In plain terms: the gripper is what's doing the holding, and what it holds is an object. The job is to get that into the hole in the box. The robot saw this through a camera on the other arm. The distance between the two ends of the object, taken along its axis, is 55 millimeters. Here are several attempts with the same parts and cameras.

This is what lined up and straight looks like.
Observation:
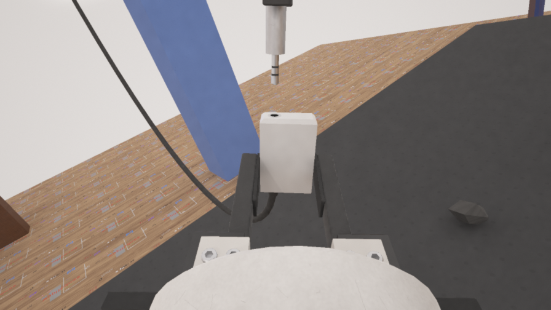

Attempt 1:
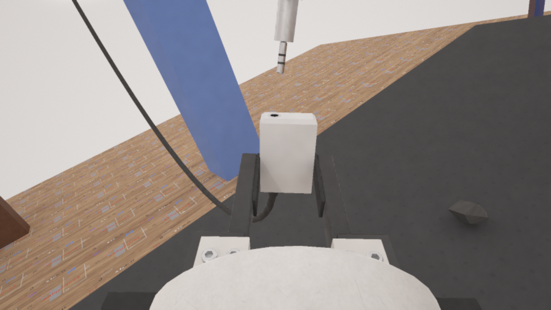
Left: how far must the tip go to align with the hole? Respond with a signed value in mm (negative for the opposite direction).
2
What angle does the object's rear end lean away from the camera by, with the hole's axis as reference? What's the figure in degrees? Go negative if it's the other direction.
6
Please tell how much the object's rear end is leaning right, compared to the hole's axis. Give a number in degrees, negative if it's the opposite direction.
5
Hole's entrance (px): (274, 115)
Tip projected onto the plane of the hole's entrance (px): (279, 115)

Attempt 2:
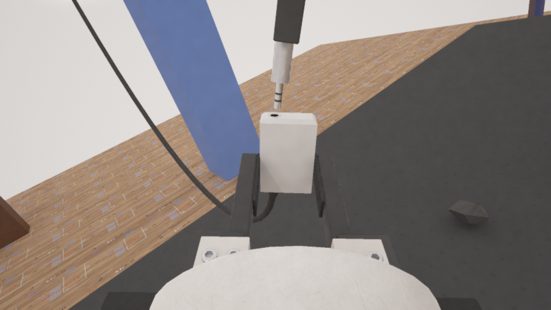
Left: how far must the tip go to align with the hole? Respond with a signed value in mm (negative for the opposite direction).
1
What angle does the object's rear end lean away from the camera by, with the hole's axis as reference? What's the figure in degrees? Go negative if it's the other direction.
1
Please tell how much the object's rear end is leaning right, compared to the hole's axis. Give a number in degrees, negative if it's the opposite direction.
5
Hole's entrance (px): (274, 115)
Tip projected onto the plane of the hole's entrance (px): (277, 113)

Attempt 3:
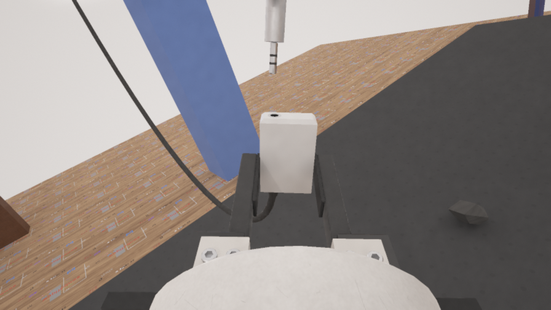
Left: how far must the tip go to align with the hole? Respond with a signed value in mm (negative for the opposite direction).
-1
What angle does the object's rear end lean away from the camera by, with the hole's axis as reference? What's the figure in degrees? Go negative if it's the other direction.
8
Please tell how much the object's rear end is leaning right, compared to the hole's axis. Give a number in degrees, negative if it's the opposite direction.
2
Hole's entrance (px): (274, 115)
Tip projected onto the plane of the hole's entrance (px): (272, 115)

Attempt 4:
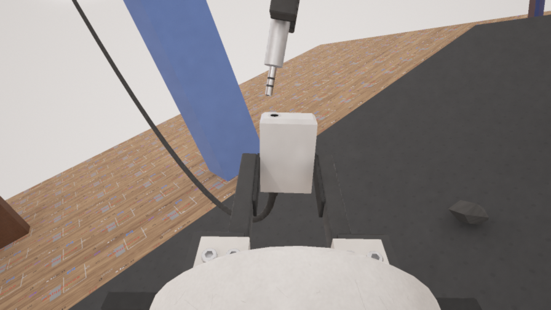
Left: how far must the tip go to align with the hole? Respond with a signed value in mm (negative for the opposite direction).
-3
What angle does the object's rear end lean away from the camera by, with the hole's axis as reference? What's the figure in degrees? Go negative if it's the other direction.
17
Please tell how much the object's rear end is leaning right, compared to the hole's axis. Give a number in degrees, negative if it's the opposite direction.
9
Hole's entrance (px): (274, 115)
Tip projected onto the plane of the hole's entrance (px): (268, 117)

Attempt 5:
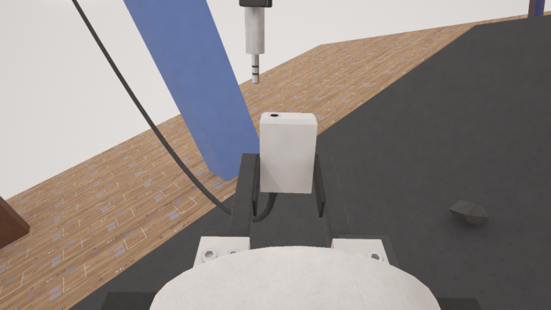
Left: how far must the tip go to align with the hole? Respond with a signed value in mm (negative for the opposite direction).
-9
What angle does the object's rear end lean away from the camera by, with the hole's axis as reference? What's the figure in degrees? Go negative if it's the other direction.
0
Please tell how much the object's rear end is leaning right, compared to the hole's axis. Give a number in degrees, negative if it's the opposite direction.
0
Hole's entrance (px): (274, 115)
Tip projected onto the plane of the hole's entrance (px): (256, 112)

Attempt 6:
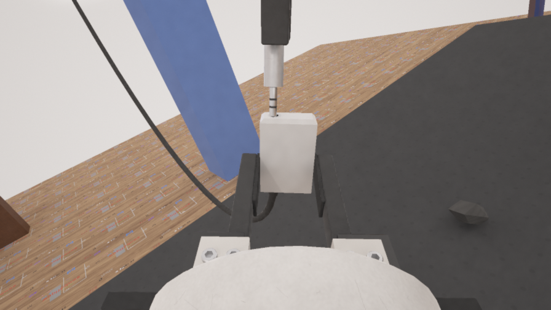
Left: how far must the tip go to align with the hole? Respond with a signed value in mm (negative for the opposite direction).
-1
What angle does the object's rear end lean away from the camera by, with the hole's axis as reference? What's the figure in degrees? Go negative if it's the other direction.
10
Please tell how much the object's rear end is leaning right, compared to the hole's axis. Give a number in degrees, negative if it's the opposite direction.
0
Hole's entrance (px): (274, 115)
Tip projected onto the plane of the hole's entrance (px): (272, 121)

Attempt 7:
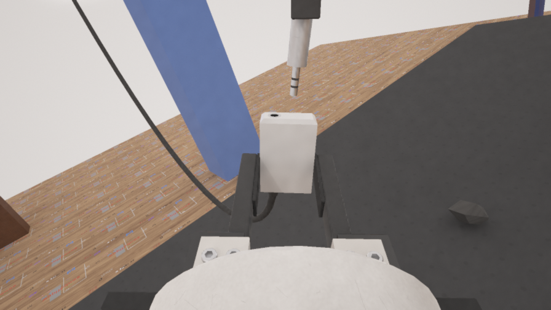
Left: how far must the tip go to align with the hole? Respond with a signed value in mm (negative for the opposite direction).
9
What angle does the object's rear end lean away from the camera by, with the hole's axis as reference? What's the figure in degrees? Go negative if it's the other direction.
-1
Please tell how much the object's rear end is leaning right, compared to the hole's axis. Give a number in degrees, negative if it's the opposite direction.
4
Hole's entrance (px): (274, 115)
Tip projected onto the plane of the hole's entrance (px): (292, 118)
